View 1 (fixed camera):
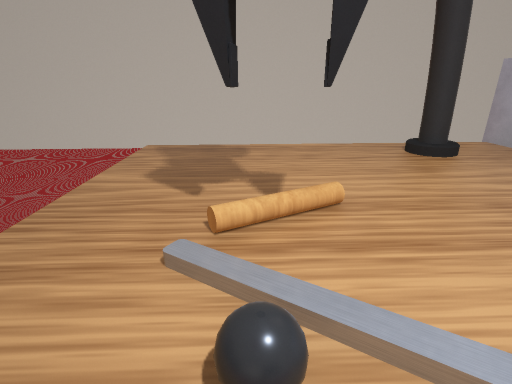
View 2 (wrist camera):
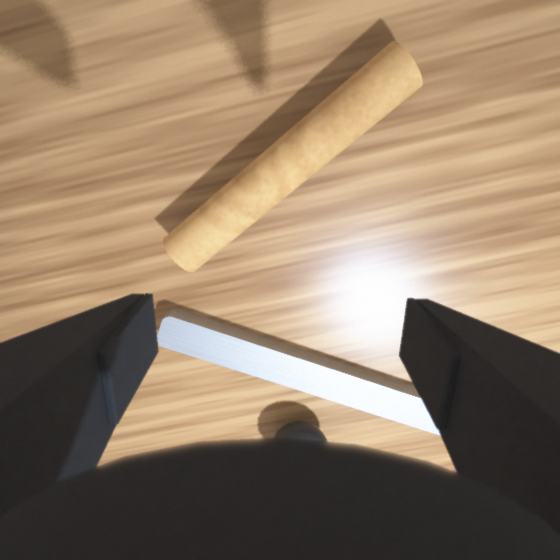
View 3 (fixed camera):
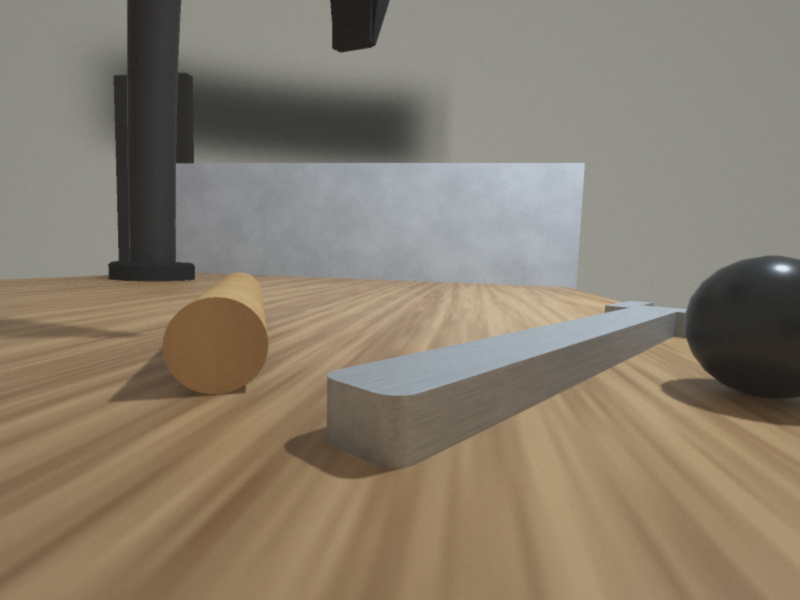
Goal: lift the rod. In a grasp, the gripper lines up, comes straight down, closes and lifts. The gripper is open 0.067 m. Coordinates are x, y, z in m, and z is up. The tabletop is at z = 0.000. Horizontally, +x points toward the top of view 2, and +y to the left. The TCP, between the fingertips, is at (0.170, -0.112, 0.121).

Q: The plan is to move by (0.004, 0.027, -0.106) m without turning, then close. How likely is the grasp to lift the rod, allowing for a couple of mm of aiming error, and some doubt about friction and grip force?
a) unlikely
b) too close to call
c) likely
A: b

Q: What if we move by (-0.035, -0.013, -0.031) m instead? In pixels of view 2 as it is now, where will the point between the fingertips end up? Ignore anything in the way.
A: (314, 370)

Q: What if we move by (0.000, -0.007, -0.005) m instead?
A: (302, 316)
